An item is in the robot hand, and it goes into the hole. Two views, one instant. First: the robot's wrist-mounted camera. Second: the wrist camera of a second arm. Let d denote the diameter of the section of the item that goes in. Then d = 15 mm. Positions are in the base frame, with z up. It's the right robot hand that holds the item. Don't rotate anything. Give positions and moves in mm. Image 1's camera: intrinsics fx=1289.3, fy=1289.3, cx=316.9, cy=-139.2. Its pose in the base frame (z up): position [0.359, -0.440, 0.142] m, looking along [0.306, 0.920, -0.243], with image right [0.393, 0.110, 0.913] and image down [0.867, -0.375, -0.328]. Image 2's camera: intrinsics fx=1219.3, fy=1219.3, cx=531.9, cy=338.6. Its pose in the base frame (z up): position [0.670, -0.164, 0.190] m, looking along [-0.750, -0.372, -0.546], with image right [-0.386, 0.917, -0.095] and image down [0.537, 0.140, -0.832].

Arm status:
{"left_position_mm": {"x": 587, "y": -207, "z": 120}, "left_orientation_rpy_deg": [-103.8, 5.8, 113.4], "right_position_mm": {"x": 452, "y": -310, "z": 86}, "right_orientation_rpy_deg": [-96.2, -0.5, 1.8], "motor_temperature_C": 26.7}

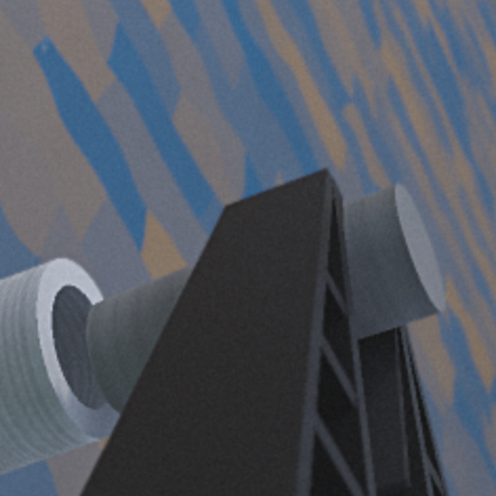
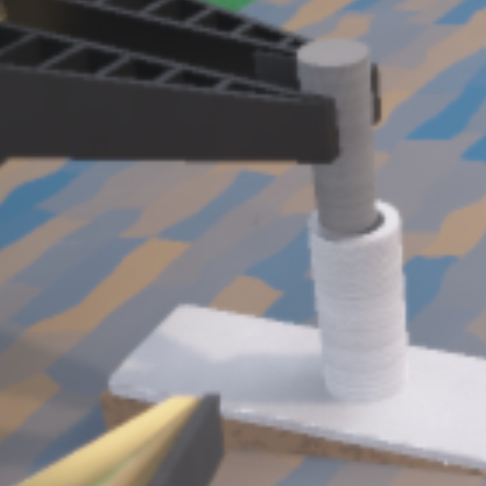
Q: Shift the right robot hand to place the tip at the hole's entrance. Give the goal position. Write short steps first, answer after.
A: Now at {"x": 452, "y": -310, "z": 86}
Move by {"x": -3, "y": -1, "z": -2}
x: 452 - 3 = 449
y: -310 - 1 = -311
z: 86 - 2 = 84
So: {"x": 449, "y": -311, "z": 84}
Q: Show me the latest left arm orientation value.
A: [-103.8, 5.8, 113.4]
